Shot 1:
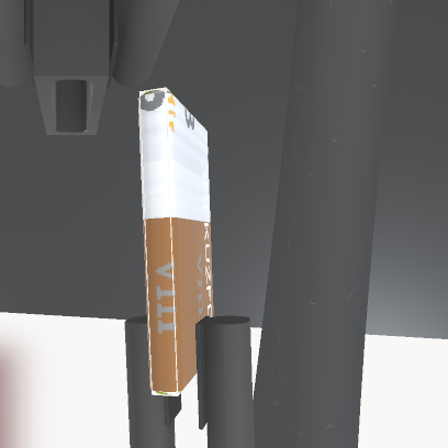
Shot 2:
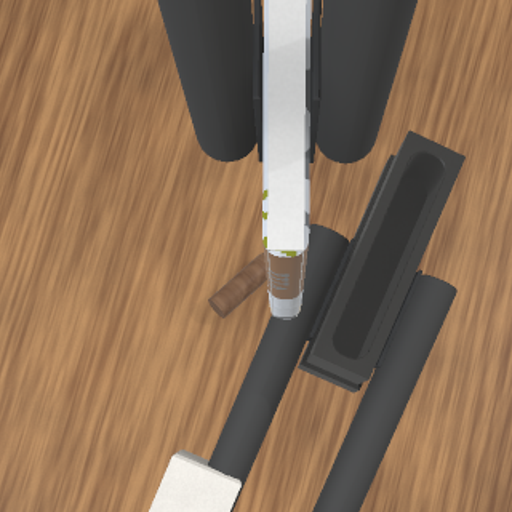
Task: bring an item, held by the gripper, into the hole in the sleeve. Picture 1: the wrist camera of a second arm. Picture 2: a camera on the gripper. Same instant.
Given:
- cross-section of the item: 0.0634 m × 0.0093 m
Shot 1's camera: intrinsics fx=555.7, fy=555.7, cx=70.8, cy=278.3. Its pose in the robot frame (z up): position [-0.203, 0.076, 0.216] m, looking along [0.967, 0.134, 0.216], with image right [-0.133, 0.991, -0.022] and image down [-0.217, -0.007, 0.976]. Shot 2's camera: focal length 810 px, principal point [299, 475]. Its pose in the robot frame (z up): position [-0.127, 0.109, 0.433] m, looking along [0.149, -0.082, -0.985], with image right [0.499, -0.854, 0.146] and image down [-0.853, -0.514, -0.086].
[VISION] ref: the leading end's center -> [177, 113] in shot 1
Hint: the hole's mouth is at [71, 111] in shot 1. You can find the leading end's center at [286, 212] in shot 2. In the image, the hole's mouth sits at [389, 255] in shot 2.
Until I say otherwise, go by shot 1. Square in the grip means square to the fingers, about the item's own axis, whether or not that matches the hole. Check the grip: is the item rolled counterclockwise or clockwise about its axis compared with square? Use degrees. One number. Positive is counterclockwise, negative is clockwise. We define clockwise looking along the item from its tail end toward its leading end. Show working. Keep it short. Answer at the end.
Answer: Across its leading end, its midline runs from [166, 114] to [189, 111]
Square in the fingers, that would run from [166, 114] to [189, 111]
So it's rolled about 0°
Final answer: 0
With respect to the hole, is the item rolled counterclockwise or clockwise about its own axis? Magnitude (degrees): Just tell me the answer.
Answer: Counterclockwise, 23°
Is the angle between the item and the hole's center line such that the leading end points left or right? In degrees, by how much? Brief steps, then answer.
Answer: Leading end at [177, 113]
50 mm back along its center line: [183, 271]
If it were straight, that would be at [175, 271]
The difference has a component of 7.6 px right
At about 3.17 px/mm, that's 7.6 / 3.17 = 2.4 mm
Its tail end leans asin(2.4 / 50) = 3° that way, so its leading end points left
Final answer: Left, 3°
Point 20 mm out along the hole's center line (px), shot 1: [71, 175]
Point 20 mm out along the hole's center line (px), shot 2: [401, 240]
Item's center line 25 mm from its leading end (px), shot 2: [286, 185]
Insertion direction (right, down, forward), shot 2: [-0.06, -0.05, 1.00]
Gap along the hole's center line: 0.9 mm
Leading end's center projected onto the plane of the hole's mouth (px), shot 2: [285, 213]
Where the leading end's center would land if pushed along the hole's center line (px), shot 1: [177, 110]
